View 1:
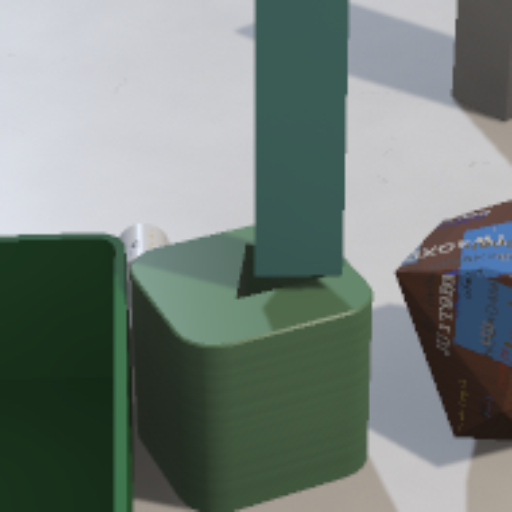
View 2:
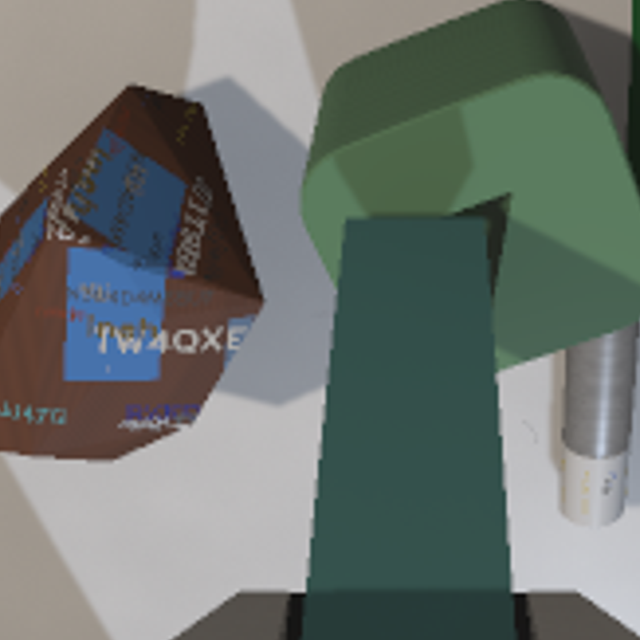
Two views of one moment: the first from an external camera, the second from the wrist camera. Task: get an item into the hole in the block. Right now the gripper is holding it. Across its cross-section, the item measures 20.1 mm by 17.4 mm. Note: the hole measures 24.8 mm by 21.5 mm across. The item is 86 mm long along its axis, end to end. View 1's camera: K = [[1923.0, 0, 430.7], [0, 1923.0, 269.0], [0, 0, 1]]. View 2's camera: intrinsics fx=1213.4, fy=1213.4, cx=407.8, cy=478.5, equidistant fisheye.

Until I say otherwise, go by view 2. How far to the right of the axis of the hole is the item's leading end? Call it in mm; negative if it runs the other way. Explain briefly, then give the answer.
Leading end at [414, 250], hole at [453, 259]
Gap along the axis ≈ 3.5 mm
Pushed straight in, it lands at [414, 240]
Its miss has a component of 37.6 px left
Scale that way ≈ 6.63 px/mm
Offset = 37.6 / 6.63 = 5.7 mm
=> -5.7
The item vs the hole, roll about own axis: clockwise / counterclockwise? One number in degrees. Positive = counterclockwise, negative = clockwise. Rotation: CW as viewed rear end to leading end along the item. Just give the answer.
-23
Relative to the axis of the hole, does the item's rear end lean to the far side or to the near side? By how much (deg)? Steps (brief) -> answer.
Leading end at [414, 250]
50 mm back along its center line: [411, 473]
If it were straight, that would be at [414, 441]
The difference has a component of 32.7 px to the far side
At about 7.19 px/mm, that's 32.7 / 7.19 = 4.5 mm
Its rear end leans asin(4.5 / 50) = 5° that way, so its leading end points to the near side
=> far side, 5°
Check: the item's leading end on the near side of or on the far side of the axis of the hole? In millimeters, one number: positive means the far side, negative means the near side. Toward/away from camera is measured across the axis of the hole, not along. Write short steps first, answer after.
View 2: leading end at [414, 250], hole at [453, 259]
View 1: leading end at [297, 266], hole at [271, 271]
Let g be the gap along the axis, d the offset away from view 2's camera, and s the offset to the right in view 2
s ≈ -5.7 mm
In view 2 it looks -1.7 mm out along the axis: 0.44 g + 0.9 d + 0.03 s = -1.7
In view 1 it looks 1.4 mm out along the axis: 0.84 g + 0.54 d - 0.04 s = 1.4
Solving: g = 3.6 mm, d = -3.5 mm
=> -3.5
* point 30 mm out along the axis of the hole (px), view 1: [271, 159]
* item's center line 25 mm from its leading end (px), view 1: [298, 167]
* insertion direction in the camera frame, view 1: [-0.04, 0.84, 0.54]
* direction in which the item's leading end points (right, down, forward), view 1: [-0.04, 0.89, 0.46]
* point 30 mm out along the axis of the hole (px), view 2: [459, 359]
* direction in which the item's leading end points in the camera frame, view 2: [0.01, -0.66, 0.75]
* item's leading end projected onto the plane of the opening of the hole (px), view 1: [297, 278]
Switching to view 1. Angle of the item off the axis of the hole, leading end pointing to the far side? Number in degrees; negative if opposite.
-5
